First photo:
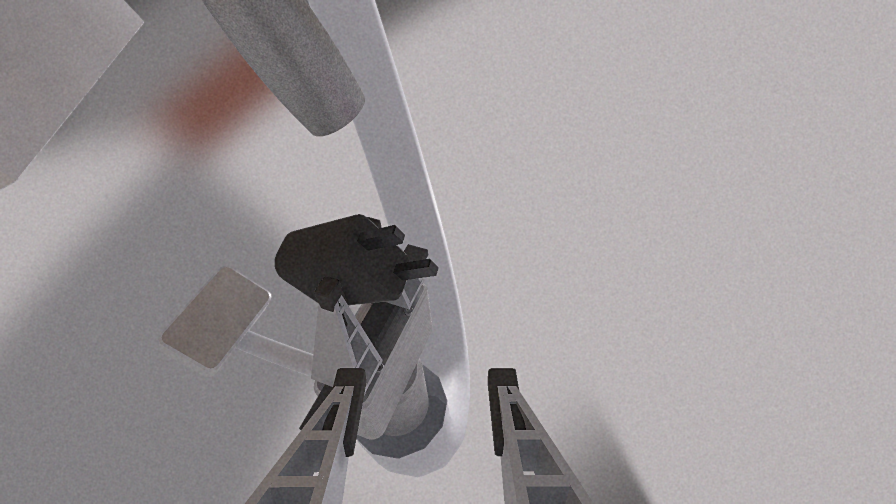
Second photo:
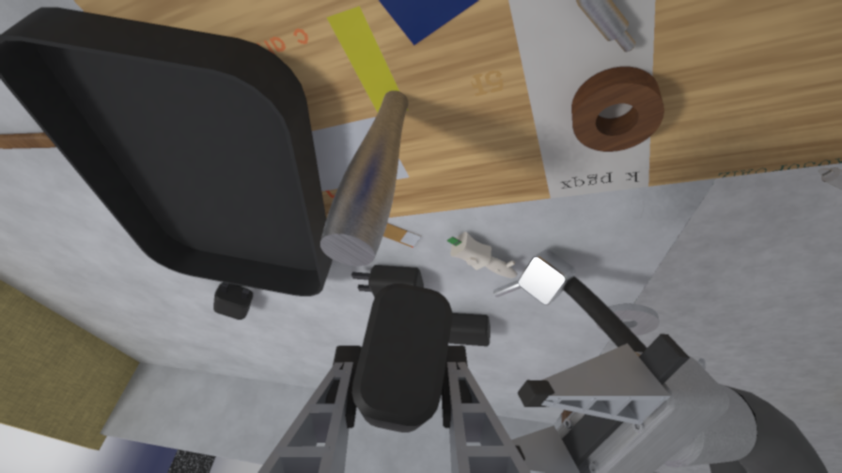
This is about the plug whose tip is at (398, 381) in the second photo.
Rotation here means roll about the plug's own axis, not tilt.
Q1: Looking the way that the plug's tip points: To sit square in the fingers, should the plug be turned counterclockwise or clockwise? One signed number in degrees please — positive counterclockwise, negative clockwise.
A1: 10
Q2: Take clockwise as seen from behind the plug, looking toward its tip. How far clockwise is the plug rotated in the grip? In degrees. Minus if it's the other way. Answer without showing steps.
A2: 10
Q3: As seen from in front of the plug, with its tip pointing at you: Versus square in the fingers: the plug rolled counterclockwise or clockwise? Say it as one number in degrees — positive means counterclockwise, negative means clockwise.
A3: 10
